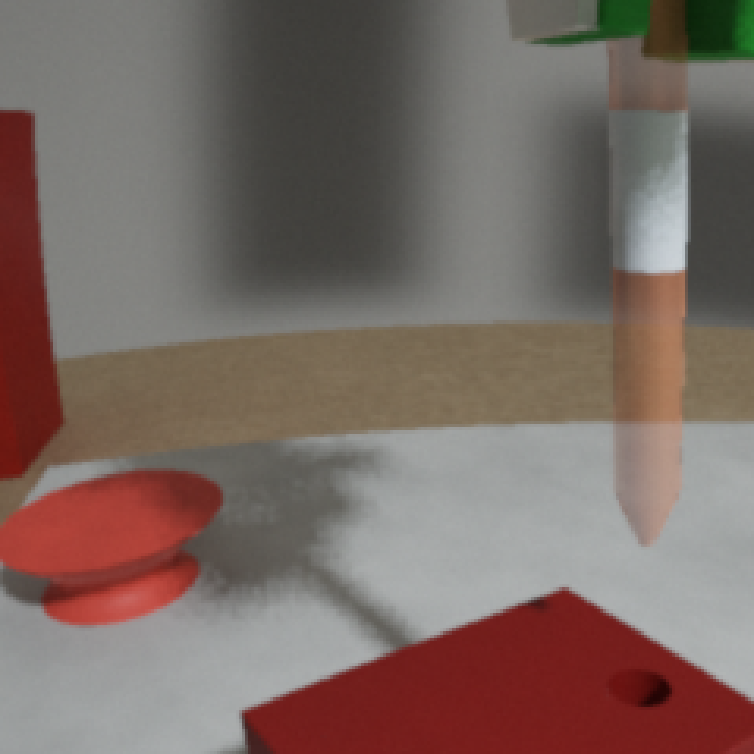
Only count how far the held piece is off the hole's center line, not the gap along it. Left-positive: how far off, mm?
2.0 mm
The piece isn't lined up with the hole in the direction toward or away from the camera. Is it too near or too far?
Too far
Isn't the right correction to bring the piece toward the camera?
Yes
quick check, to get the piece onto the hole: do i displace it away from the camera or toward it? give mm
toward the camera, 2.8 mm
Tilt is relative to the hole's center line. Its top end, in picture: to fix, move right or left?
right
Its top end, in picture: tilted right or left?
left
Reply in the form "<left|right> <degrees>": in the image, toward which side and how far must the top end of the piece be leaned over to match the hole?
right 5
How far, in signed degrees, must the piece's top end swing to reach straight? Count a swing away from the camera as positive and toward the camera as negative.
+4°
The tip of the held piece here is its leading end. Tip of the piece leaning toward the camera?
No
